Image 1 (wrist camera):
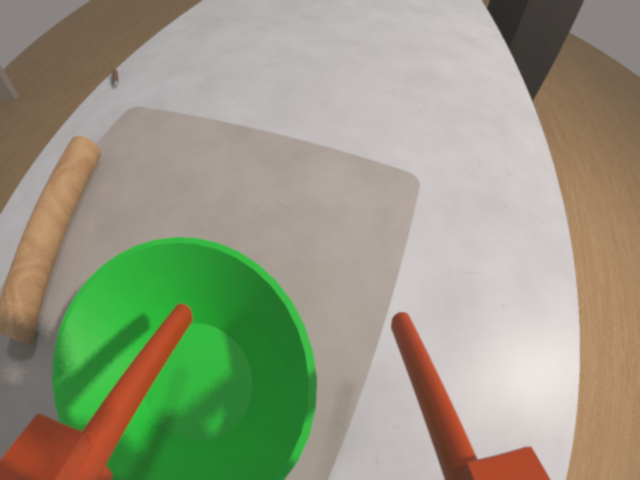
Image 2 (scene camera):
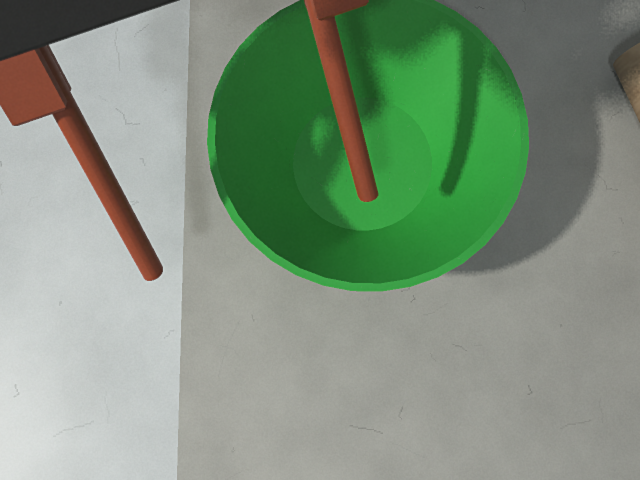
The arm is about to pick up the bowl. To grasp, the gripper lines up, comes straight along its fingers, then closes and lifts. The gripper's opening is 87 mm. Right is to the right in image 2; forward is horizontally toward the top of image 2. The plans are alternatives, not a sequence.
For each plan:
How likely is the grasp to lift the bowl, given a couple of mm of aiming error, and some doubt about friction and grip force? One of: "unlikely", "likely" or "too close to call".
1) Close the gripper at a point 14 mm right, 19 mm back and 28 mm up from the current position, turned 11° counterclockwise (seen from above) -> unlikely
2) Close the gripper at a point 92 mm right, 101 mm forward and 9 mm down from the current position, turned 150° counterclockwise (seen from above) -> unlikely
